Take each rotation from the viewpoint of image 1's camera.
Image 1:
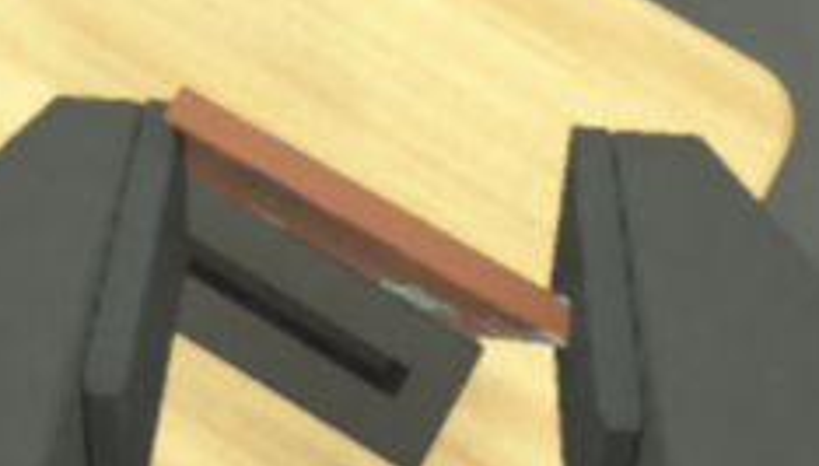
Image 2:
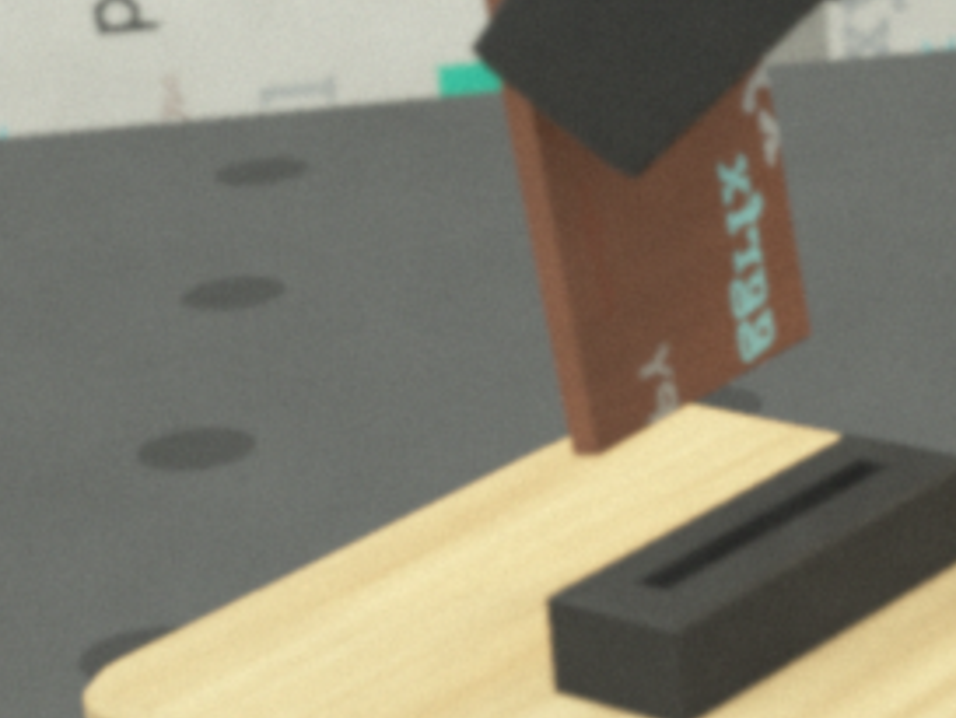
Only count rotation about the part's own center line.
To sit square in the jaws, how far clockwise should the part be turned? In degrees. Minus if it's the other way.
-25
